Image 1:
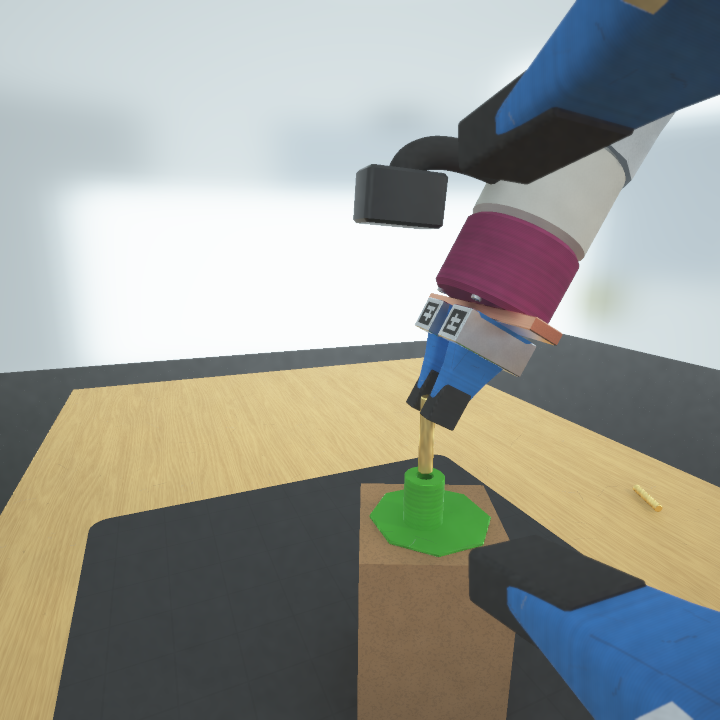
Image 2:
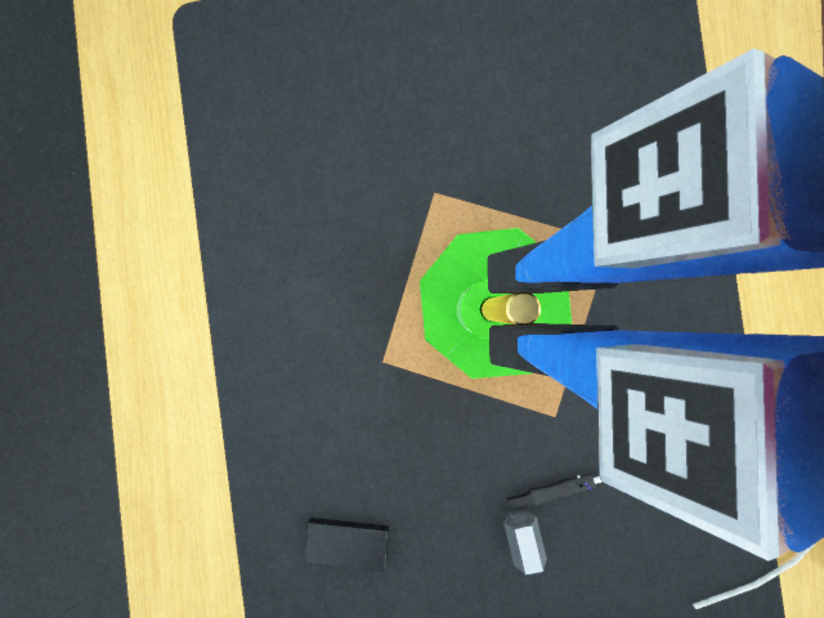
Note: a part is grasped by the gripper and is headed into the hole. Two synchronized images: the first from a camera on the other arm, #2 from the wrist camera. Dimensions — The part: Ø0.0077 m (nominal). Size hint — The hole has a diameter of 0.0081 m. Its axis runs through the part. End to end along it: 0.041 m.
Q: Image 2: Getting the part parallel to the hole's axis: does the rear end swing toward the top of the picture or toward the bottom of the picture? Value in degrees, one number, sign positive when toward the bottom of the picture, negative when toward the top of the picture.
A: 0
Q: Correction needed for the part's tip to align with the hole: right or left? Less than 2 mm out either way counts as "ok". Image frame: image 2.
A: ok
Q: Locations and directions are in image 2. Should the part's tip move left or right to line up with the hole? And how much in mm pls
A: 0.1 mm left
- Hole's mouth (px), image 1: (424, 475)
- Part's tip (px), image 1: (425, 471)
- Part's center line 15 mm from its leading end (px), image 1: (426, 444)
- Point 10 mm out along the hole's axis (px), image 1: (425, 457)
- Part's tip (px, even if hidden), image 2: (493, 309)
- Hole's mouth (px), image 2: (491, 309)
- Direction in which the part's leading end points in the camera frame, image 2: [0.06, 0.01, 1.00]
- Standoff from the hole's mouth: 2.4 mm
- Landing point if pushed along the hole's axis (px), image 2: (492, 309)
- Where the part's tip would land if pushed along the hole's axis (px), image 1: (424, 475)
